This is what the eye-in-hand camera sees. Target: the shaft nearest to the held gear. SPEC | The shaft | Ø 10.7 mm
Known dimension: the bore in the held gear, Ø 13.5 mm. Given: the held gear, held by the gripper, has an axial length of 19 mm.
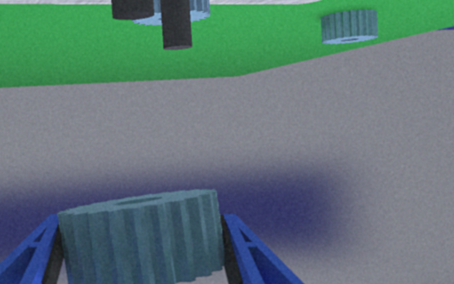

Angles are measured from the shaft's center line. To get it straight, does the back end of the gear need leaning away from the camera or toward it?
Away from the camera
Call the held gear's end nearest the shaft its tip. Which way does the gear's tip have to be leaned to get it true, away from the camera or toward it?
Toward
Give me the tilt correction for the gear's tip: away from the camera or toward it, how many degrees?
Toward the camera, 3°
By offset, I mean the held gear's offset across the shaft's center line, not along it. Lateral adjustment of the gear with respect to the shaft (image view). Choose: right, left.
Right
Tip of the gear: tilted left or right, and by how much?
Left by 4°
